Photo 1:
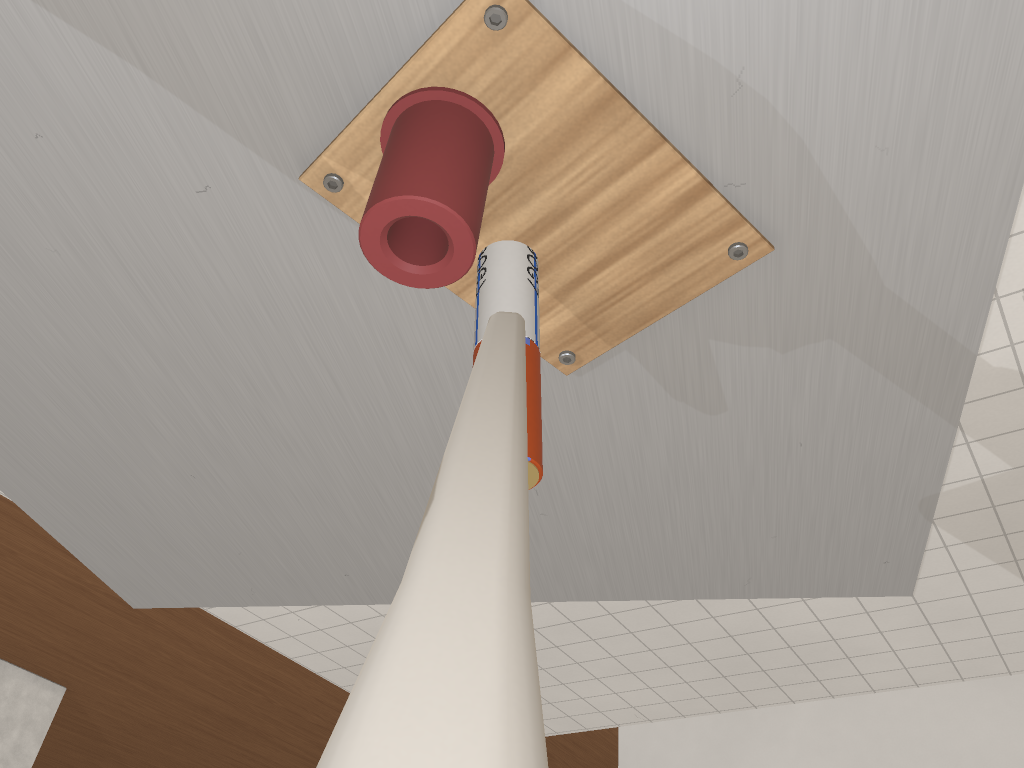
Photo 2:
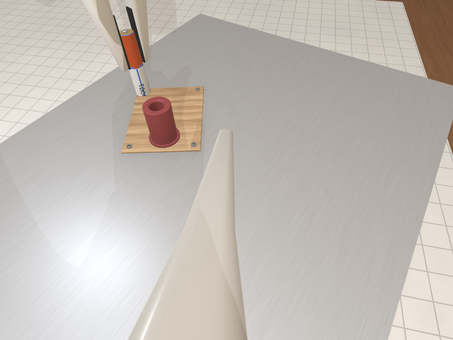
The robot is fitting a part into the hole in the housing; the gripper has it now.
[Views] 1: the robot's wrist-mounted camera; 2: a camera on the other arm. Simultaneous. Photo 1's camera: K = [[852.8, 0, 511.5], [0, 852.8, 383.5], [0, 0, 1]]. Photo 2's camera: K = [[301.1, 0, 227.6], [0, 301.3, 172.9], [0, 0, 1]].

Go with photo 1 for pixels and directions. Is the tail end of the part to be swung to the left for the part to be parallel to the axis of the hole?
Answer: Yes
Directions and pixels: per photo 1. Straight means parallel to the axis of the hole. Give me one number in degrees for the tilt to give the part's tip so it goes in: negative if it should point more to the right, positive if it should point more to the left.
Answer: -5.3°
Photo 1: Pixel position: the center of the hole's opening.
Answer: [416, 246]
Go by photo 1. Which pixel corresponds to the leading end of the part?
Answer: [507, 261]
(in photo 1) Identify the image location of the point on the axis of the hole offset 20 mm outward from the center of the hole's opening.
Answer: [396, 326]
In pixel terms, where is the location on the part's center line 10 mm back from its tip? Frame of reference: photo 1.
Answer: [507, 303]
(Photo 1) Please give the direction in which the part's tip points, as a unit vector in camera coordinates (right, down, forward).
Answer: [0.00, -0.77, 0.64]
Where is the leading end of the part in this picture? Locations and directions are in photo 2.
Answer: [143, 92]
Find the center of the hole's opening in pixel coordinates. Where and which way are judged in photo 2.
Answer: [156, 105]
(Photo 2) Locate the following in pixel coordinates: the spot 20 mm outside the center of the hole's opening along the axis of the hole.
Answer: [150, 81]
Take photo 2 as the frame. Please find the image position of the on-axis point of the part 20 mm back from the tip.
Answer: [136, 67]
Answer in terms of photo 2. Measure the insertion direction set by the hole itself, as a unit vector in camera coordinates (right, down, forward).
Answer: [0.02, 0.62, 0.78]
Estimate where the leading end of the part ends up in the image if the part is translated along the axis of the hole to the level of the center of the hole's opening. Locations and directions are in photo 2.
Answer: [144, 95]
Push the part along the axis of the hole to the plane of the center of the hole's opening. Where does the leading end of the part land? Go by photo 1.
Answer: [508, 254]
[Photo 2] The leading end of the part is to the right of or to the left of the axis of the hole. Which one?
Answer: Left
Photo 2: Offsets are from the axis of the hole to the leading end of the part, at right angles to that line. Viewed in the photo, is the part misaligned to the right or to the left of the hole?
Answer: Left
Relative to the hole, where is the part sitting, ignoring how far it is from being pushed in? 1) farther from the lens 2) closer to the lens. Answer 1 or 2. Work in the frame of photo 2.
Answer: 1
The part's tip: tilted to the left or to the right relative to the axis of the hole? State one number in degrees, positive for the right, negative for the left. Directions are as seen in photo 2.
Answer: +0.6
